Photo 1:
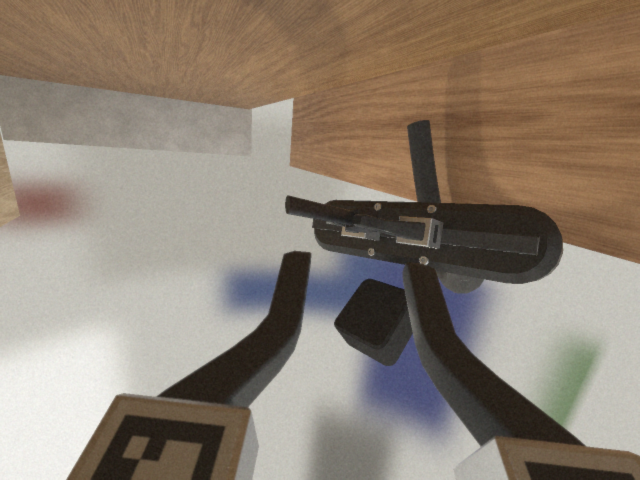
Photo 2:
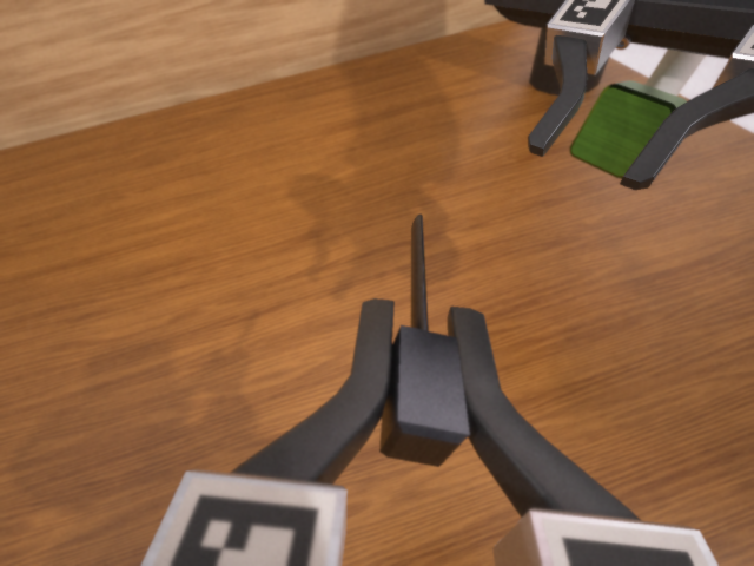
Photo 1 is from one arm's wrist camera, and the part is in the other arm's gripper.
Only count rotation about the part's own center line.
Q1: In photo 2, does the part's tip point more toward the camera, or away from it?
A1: away
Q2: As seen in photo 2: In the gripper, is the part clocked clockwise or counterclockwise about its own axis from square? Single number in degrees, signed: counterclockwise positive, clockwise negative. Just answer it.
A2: -10
